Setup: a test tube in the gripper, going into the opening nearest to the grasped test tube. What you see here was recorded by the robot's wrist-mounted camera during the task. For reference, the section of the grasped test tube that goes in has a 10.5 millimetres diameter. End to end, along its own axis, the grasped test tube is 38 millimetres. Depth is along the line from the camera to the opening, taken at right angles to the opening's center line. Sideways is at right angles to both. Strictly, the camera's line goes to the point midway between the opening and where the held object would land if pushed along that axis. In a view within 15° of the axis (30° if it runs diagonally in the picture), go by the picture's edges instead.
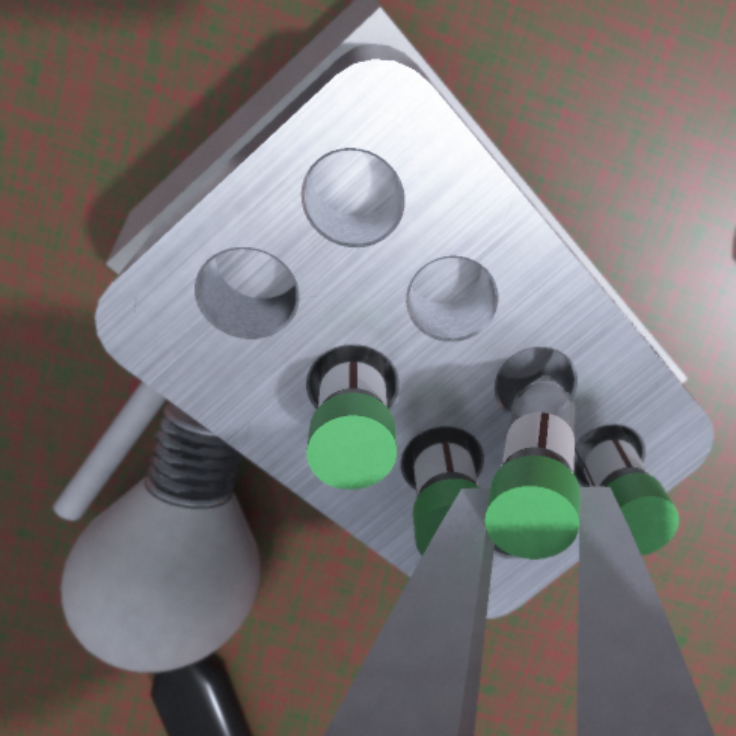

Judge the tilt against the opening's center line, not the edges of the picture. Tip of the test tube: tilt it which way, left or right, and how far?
15° to the left
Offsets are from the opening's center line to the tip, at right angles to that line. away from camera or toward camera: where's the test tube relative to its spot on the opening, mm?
toward camera, 0.9 mm
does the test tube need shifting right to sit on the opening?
no
